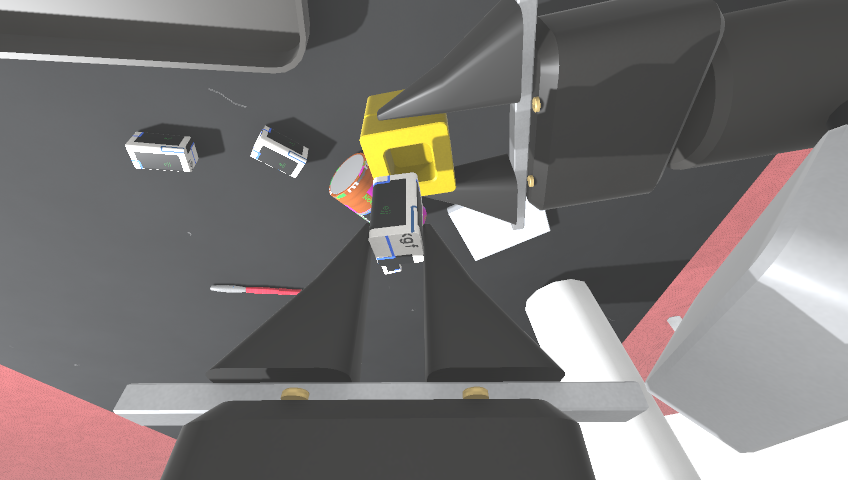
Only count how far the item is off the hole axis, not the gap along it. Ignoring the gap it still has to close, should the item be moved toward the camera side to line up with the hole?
No

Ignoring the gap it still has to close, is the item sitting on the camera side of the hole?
Yes

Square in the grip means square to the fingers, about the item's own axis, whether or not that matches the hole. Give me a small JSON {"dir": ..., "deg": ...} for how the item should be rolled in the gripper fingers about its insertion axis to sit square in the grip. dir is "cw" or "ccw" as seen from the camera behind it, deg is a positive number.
{"dir": "cw", "deg": 10}

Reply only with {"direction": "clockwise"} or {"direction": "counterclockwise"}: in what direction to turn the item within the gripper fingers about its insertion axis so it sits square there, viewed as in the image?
{"direction": "clockwise"}

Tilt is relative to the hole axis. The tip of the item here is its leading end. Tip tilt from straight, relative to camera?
2° toward the camera.

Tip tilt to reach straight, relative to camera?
2° away from the camera.

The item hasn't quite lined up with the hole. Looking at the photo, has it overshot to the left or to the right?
It has overshot to the left.

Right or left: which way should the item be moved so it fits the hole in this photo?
right
